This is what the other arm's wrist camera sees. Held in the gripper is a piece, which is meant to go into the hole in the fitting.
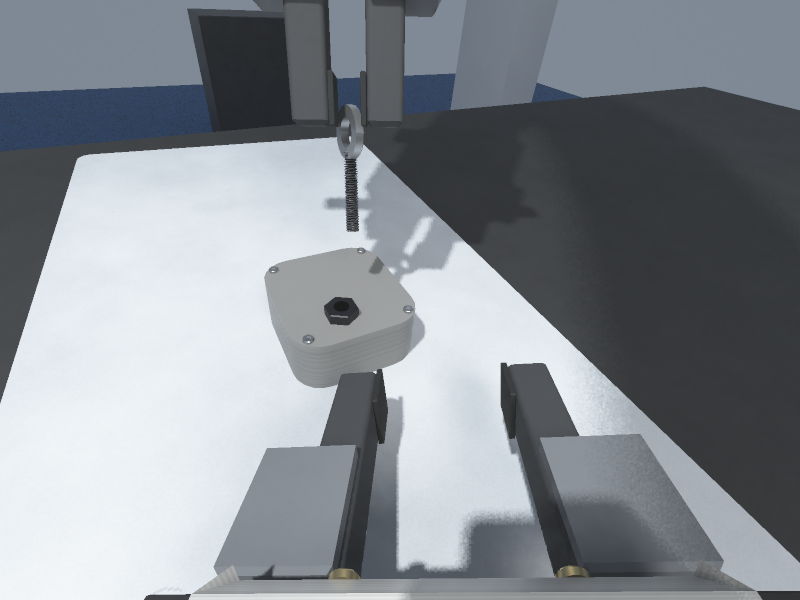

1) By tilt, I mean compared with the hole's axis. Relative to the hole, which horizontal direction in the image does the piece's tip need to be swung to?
Left

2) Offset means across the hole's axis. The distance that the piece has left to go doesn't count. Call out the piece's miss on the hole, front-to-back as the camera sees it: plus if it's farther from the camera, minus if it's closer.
+15.0 mm

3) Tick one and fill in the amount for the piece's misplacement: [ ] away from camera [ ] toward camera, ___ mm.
Away from camera, 15.0 mm

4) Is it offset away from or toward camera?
Away

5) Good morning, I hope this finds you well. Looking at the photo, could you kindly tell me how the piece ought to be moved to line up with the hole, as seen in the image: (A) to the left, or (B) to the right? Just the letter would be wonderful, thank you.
A

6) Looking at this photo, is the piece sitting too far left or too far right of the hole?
It's sitting too far right.

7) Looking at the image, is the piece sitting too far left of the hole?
No

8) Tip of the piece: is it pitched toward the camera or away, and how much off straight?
Toward, 18°

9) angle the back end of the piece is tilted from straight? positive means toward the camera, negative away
-18°

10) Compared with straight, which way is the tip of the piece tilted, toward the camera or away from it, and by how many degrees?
Toward the camera, 18°
